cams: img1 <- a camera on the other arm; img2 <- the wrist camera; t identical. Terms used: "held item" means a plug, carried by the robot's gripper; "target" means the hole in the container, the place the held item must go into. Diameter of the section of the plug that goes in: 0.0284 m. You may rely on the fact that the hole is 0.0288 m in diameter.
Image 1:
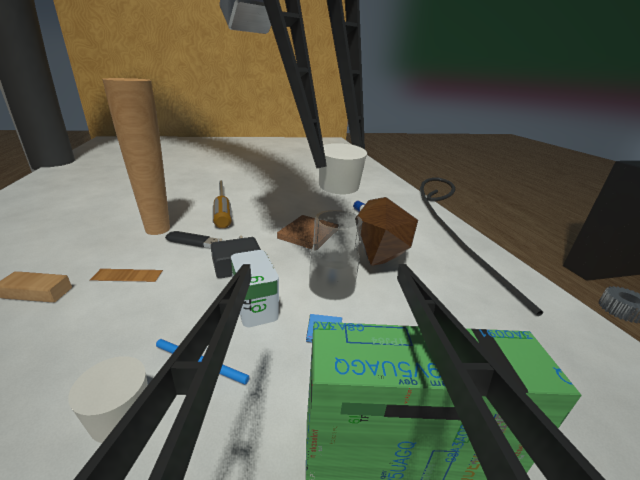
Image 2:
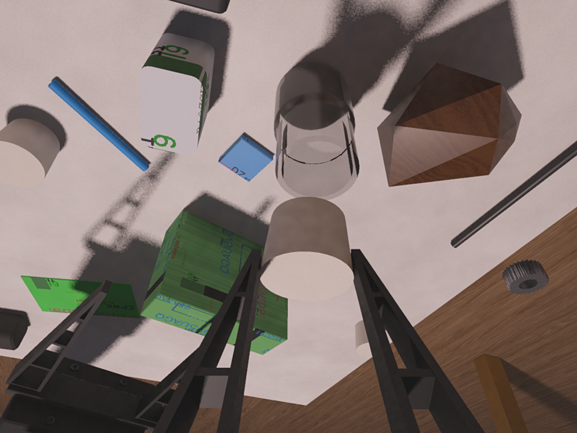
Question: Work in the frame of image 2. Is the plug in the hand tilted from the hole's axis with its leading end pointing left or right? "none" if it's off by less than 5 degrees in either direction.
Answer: none

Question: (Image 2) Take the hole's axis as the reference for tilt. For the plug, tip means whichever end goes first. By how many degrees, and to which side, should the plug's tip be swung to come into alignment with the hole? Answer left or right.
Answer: 3 degrees, left

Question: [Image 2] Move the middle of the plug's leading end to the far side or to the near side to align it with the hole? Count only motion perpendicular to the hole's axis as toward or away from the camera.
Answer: near side

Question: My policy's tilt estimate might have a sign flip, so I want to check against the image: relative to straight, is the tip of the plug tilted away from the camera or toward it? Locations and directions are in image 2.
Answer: The tip is tilted toward the camera.
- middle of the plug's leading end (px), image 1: [338, 185]
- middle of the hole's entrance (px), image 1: [338, 219]
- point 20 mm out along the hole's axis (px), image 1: [341, 192]
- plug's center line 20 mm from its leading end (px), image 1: [342, 156]
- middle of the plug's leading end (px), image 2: [308, 221]
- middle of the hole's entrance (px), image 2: [317, 171]
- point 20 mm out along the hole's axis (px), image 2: [319, 205]
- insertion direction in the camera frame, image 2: [0.01, -0.72, 0.70]
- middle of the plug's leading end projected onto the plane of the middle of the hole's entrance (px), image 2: [306, 174]
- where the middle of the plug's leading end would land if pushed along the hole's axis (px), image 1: [335, 221]
